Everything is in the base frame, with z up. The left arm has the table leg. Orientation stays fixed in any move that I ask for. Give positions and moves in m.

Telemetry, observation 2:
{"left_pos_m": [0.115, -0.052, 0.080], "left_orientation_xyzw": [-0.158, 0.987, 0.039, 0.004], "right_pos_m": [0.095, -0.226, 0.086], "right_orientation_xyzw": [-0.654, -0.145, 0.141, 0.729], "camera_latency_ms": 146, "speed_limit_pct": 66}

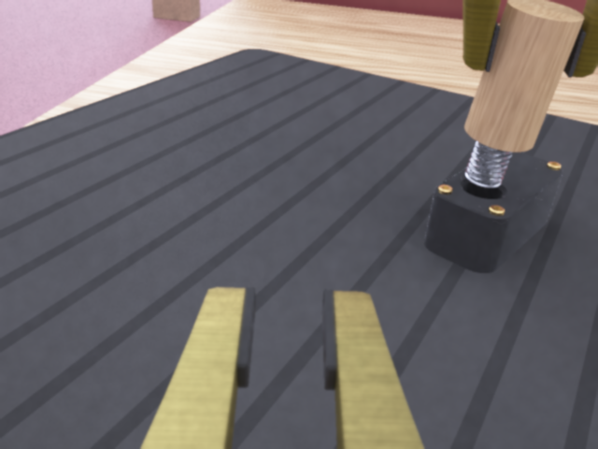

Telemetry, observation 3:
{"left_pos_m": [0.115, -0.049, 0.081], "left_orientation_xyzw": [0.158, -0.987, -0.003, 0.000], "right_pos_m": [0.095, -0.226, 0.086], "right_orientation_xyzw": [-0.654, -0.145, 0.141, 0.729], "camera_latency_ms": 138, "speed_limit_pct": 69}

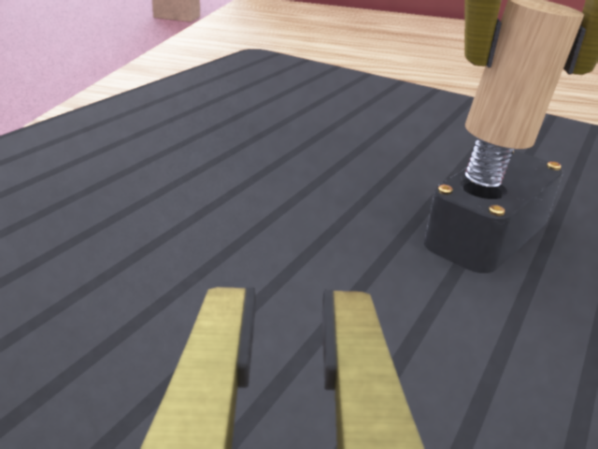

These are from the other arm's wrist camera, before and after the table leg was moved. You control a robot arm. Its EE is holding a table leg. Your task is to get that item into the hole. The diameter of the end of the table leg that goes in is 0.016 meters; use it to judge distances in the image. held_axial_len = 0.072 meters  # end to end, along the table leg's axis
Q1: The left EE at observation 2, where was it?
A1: [0.115, -0.052, 0.080]
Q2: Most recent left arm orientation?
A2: [0.158, -0.987, -0.003, 0.000]
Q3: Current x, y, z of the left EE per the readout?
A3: [0.115, -0.049, 0.081]
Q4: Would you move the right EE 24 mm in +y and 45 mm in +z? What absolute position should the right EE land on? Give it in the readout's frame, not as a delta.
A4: [0.095, -0.202, 0.131]
